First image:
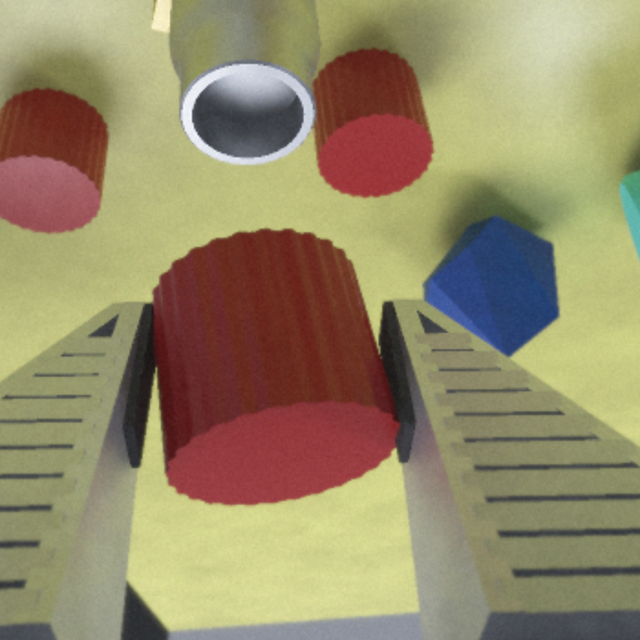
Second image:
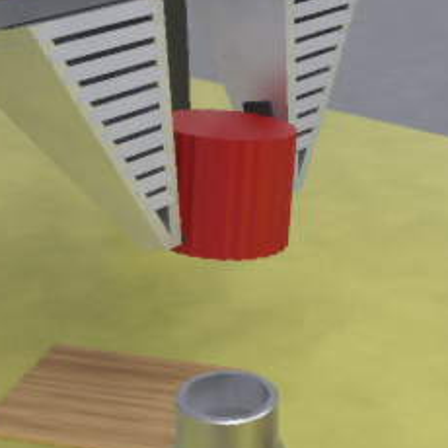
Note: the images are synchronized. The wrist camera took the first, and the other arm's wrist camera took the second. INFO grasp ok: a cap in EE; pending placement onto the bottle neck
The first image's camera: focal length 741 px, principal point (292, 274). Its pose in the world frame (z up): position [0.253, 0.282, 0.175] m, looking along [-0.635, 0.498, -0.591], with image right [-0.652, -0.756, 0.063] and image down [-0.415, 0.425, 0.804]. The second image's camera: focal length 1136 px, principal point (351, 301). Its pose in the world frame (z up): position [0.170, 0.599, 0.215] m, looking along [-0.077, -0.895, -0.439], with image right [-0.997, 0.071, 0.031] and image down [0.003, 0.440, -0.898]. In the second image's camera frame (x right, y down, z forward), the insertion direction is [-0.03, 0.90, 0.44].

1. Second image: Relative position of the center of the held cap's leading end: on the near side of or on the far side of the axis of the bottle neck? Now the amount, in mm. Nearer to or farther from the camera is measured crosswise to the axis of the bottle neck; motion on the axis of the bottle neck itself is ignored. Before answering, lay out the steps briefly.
The second image: leading end at (220, 238), bottle neck at (226, 394)
The first image: leading end at (255, 296), bottle neck at (248, 117)
Let g be the gap along the axis, d the offset away from the second image's camera, and s the offset to the right in the second image
s ≈ -0.8 mm
In the second image it looks 37.3 mm out along the axis: 0.86 g + 0.51 d = 37.3
In the first image it looks 27.8 mm out along the axis: 0.66 g - 0.52 d + 0.54 s = 27.8
Solving: g = 43.1 mm, d = 0.4 mm
Final answer: far side, 0.4 mm
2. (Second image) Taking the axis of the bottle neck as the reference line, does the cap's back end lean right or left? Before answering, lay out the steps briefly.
Leading end at (220, 238)
20 mm back along its center line: (225, 156)
If it were straight, that would be at (218, 159)
The difference has a component of 6.6 px right
At about 4.32 px/mm, that's 6.6 / 4.32 = 1.5 mm
Its back end leans asin(1.5 / 20) = 4° that way, so its leading end points left
Final answer: right
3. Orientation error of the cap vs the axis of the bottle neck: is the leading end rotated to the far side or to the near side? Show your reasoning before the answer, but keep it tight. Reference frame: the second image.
If it were straight, the cap would be seen about 67° from end-on
It's seen about 72° from end-on
Its back end leans 72 - 67 = 5° to the far side, so its leading end points to the near side
Final answer: near side
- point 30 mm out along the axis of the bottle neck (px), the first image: (253, 237)
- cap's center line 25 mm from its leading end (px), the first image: (282, 440)
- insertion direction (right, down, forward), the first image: [-0.06, -0.80, 0.59]
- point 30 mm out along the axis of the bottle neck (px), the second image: (224, 288)
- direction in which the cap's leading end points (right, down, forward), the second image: [-0.10, 0.93, 0.35]
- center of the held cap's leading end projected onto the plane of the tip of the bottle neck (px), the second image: (223, 393)
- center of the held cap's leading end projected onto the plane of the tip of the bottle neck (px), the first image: (247, 113)
